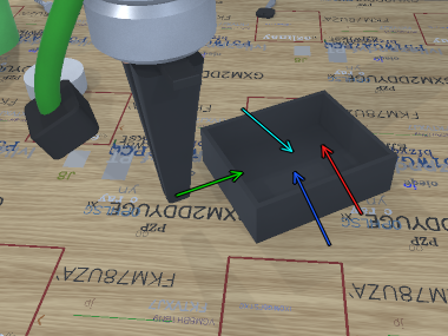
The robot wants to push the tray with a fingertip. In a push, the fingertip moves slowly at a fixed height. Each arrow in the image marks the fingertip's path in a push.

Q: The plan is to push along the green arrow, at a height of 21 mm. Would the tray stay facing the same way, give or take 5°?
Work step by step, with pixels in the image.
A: The push goes from (176, 195) to (241, 173).
In the image, it goes mostly right.
The center of mass is at (293, 163). Projected to the push's height, it's at (294, 155).
The push's line passes through the center of mass.
Pushing right, through the center of mass, slides it with almost no turn.
Answer: Yes
